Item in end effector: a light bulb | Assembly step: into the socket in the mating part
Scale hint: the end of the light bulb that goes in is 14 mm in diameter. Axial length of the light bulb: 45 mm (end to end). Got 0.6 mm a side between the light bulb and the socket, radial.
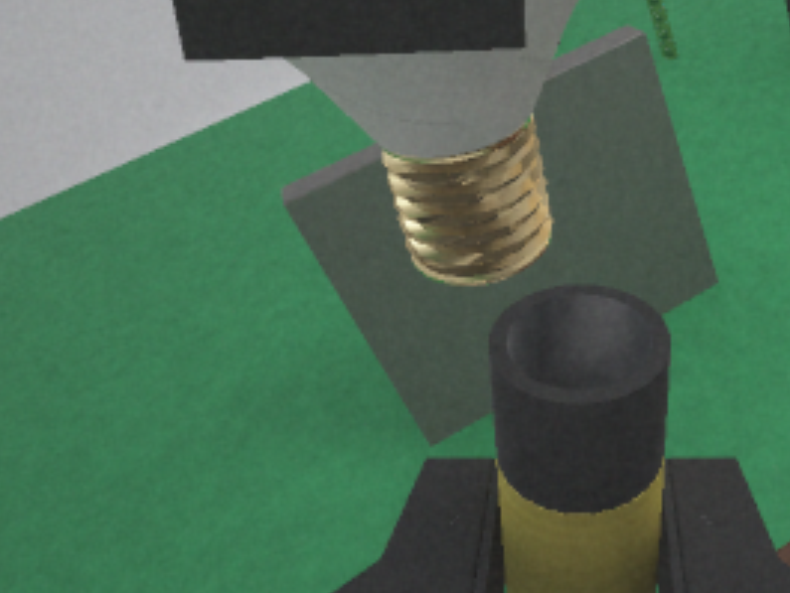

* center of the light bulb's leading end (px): (482,242)
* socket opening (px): (579,337)
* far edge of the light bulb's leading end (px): (483,202)
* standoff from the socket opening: 12.2 mm
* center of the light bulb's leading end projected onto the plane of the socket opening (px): (489,342)
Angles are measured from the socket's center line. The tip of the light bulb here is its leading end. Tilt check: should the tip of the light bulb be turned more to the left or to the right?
left
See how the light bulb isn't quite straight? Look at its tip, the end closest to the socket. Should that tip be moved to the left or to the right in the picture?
Left
